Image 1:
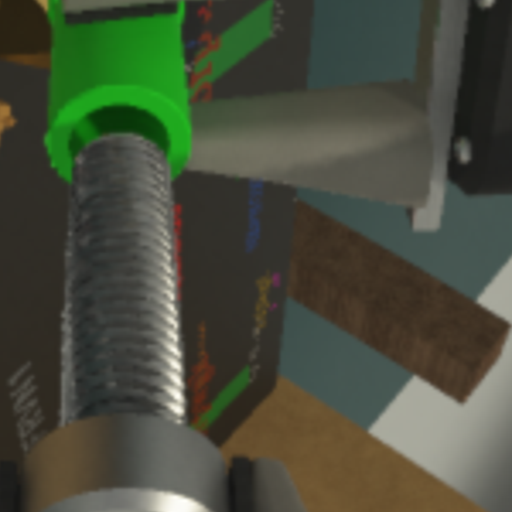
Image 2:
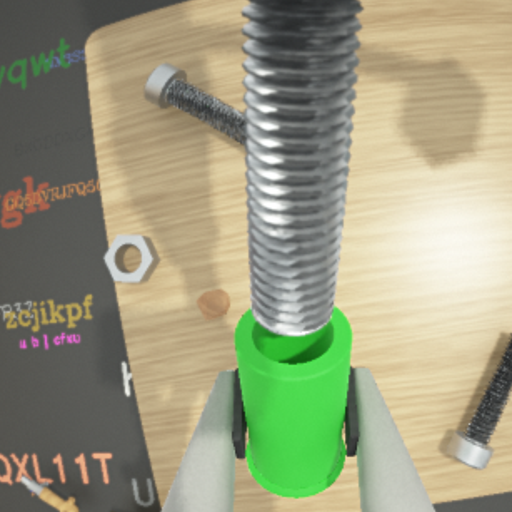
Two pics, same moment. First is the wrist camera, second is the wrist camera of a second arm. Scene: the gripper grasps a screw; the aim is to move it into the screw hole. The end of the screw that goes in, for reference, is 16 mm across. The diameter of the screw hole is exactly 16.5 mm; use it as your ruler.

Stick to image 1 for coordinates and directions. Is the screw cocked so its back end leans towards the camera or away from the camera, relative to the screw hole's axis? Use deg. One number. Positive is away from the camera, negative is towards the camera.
-2.4
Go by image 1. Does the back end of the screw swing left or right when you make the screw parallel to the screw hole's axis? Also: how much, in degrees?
Right, 0.5°
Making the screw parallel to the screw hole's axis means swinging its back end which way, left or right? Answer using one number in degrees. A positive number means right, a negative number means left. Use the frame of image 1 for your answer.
0.5
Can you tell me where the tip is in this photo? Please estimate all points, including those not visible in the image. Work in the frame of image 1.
(120, 171)
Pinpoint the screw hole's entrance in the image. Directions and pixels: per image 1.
(119, 145)
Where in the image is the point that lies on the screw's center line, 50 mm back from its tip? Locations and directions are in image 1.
(123, 406)
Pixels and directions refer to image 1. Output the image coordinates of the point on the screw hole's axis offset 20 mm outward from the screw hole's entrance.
(121, 225)
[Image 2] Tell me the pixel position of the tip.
(292, 307)
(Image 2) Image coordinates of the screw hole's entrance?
(293, 332)
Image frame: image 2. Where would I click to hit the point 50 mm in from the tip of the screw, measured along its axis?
(301, 42)
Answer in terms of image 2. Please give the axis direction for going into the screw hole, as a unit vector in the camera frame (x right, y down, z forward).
[0.03, 0.60, 0.80]
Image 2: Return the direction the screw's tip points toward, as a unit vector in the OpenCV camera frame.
[-0.01, 0.61, 0.79]
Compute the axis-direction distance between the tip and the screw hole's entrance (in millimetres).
6.9 mm
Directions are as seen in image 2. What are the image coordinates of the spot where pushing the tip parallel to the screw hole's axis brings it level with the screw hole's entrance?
(293, 332)
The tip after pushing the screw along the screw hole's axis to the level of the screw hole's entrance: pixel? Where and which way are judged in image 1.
(120, 145)
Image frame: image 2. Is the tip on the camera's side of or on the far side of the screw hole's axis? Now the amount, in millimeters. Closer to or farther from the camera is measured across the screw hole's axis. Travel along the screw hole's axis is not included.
Camera's side, 0.1 mm
